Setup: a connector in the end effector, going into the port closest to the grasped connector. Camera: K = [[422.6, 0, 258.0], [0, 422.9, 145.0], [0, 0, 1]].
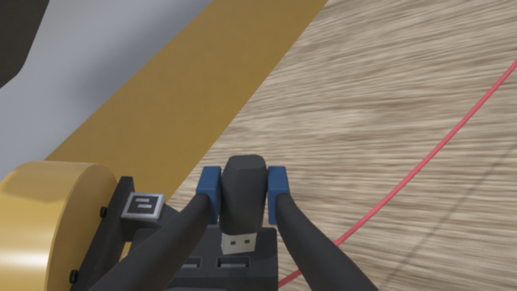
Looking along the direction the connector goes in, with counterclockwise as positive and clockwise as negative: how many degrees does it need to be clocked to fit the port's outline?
-15°
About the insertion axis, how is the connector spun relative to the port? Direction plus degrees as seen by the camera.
CCW 15°
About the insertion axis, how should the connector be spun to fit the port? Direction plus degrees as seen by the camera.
CW 15°
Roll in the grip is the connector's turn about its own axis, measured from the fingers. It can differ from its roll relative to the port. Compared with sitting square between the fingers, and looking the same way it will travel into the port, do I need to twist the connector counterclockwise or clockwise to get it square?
clockwise
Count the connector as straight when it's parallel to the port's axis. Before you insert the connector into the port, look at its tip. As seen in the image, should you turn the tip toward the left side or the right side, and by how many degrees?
The right side, 7 degrees
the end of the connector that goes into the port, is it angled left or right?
left
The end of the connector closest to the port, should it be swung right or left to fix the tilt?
It should be swung right.
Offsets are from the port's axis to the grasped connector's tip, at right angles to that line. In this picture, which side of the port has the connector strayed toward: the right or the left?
It has strayed toward the right.
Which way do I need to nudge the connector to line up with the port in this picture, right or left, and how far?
Left, 2.1 mm
